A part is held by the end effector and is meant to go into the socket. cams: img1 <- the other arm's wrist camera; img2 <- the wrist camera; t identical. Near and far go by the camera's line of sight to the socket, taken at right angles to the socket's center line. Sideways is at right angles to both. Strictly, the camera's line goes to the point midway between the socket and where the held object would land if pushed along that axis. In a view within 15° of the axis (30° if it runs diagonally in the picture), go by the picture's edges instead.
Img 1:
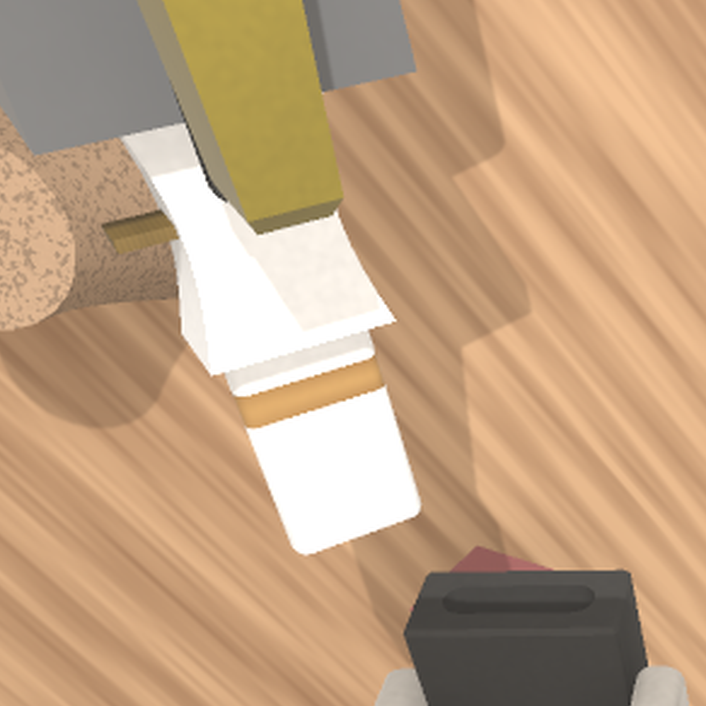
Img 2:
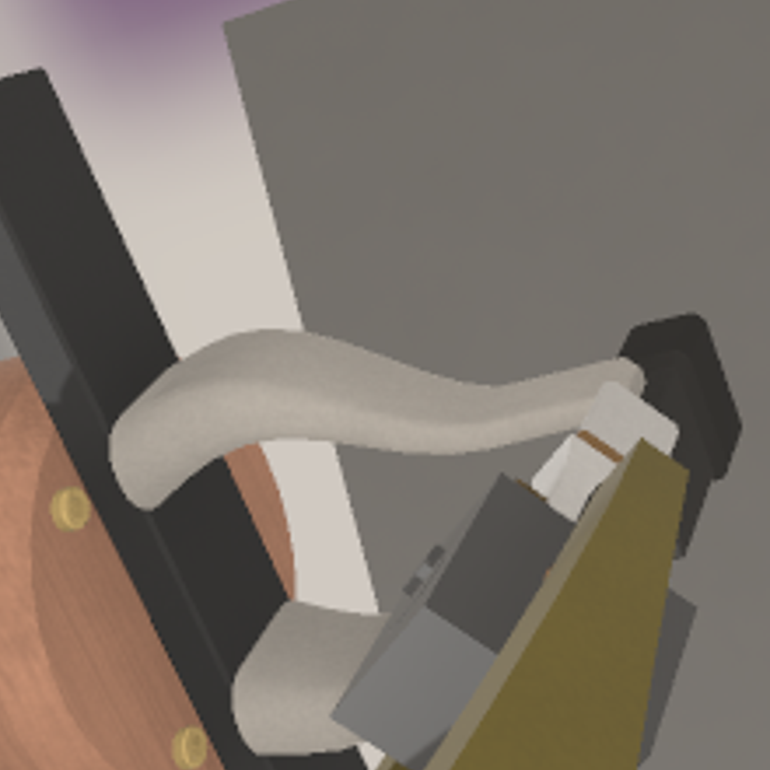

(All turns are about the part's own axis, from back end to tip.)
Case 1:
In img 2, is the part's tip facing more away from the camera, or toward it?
away

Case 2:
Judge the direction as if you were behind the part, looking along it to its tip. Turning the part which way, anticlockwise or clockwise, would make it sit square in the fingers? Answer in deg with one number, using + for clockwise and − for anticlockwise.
0
